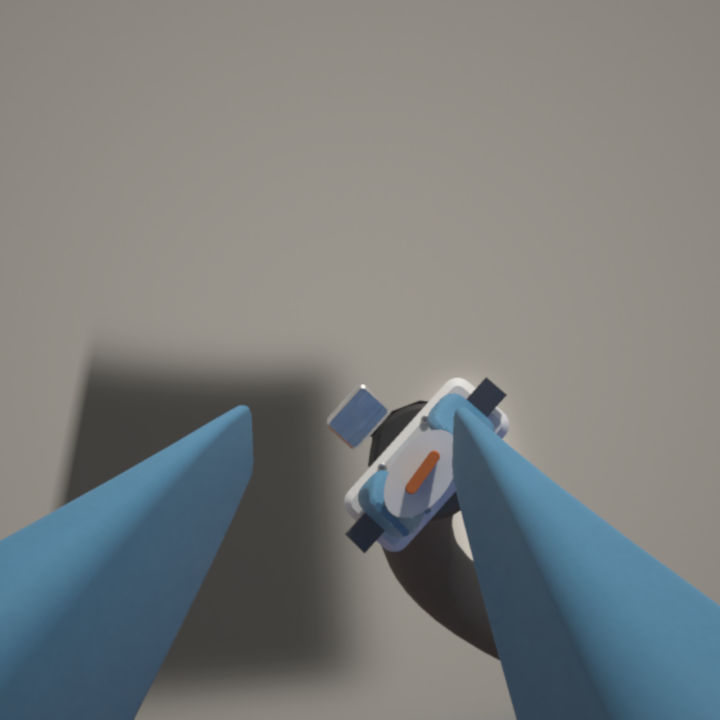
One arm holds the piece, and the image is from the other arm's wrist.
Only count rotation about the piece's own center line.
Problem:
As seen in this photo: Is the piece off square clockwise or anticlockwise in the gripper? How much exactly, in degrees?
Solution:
6 deg anticlockwise
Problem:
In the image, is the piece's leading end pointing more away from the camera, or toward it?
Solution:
toward
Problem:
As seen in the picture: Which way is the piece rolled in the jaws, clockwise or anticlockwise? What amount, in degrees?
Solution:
6 deg anticlockwise
